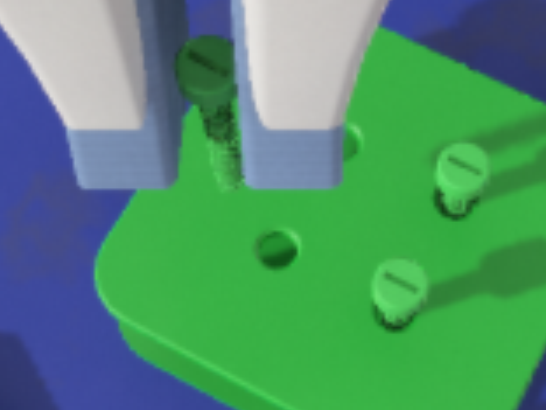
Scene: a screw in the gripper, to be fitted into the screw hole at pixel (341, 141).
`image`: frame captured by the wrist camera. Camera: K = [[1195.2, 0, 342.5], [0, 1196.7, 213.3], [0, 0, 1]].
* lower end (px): x=230, y=179
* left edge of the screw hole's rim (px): x=322, y=143
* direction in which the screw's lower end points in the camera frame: [-0.01, 0.37, 0.93]
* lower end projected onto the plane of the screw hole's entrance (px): x=239, y=224
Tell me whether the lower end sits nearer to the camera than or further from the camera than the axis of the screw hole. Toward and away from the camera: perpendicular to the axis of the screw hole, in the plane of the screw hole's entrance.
nearer
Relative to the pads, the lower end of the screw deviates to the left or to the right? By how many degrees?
0.0°
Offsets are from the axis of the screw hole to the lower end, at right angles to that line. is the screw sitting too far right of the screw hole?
no
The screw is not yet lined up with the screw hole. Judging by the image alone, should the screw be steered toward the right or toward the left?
Toward the right
